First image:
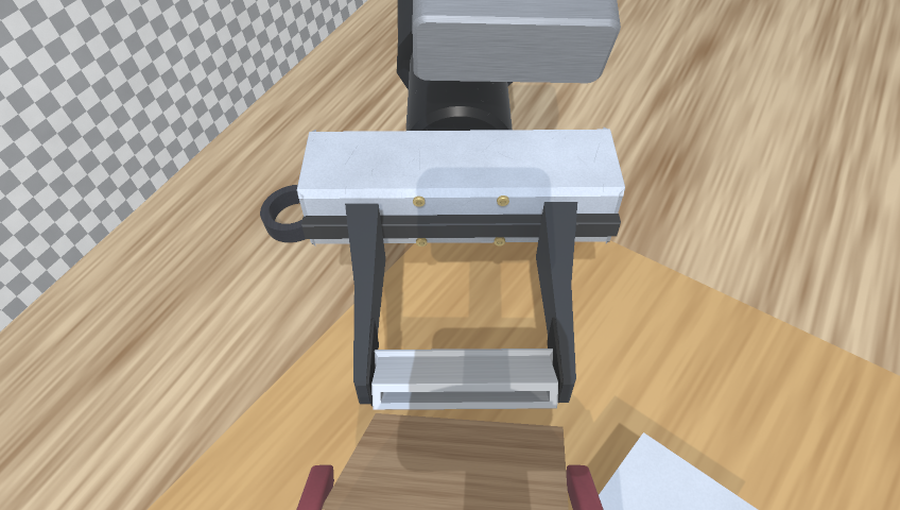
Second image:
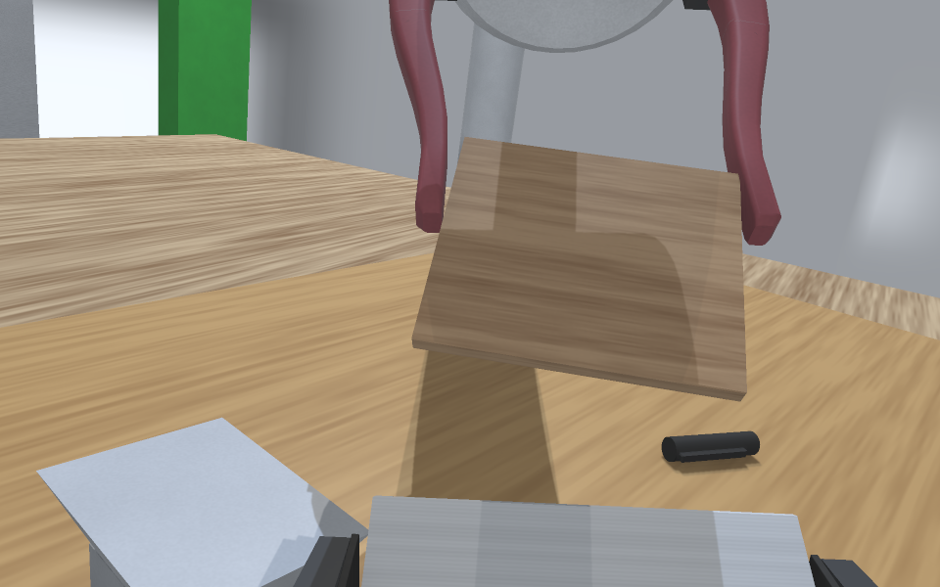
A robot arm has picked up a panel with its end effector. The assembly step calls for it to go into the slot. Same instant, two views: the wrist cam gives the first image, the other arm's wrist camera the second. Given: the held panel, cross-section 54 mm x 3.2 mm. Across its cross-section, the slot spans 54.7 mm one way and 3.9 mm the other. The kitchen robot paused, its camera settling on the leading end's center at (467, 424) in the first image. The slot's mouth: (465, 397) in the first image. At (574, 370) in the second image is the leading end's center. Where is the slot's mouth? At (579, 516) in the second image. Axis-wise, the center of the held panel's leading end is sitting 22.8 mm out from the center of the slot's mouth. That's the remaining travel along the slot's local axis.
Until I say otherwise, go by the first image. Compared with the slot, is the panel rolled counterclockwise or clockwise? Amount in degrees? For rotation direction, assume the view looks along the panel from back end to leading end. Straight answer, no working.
0.5 degrees clockwise
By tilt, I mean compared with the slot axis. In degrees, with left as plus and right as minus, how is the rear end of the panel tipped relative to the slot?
+8.0°
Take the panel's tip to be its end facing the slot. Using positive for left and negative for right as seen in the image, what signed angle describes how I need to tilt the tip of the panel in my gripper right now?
8.0°
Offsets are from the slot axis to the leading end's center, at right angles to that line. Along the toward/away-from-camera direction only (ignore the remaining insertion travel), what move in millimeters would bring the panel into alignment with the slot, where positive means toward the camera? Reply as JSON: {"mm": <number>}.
{"mm": -4.1}
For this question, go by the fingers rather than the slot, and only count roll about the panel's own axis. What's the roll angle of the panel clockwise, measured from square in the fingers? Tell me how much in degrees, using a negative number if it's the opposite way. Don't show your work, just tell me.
+0.4
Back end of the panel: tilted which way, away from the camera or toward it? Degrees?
Toward the camera, 5.6°
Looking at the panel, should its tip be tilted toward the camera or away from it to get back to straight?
toward
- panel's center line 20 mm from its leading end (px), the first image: (458, 460)
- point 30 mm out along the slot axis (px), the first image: (467, 451)
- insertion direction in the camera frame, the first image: [0.00, -0.29, 0.96]
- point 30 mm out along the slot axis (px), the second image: (569, 348)
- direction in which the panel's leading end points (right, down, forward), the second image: [-0.18, 0.82, -0.55]
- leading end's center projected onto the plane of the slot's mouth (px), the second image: (583, 505)
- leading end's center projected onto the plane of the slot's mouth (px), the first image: (465, 385)
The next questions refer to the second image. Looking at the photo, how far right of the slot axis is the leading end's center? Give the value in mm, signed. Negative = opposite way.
+0.6
